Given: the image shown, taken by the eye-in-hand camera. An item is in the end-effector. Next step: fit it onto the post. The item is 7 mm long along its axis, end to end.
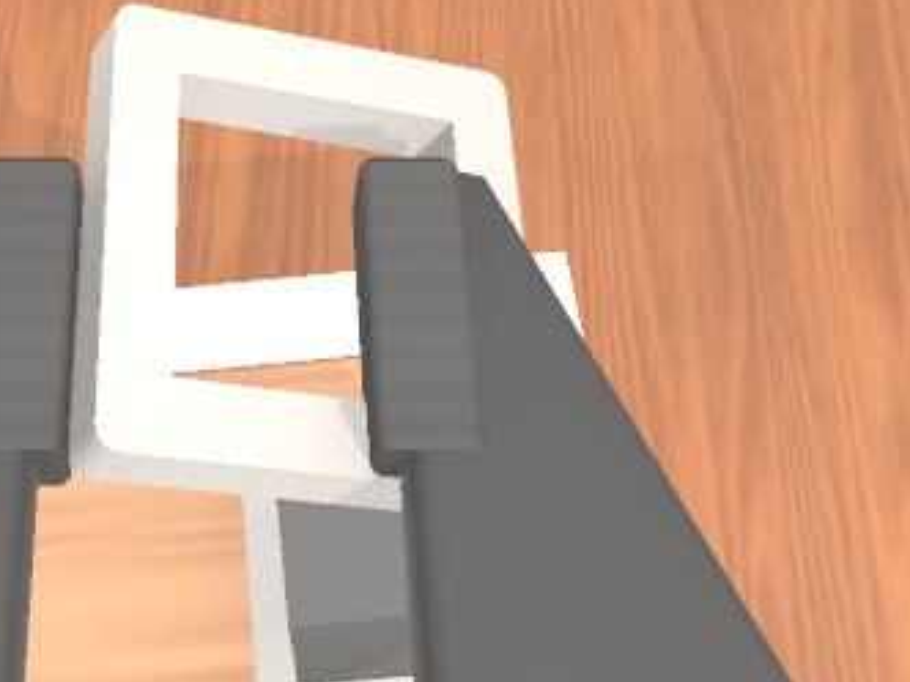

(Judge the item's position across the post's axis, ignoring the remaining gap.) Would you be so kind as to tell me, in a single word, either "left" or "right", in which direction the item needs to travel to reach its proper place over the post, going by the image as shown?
right
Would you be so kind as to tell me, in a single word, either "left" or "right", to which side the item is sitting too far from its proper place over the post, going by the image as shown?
left
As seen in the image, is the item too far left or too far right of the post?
Too far left
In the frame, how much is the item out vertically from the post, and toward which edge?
1.3 mm, toward the top edge
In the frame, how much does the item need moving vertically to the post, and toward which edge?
1.3 mm, toward the bottom edge
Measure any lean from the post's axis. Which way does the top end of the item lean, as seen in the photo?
Right
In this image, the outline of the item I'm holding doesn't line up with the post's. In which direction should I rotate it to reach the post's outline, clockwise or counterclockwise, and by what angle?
Counterclockwise, 5°.
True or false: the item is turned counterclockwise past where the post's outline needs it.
False
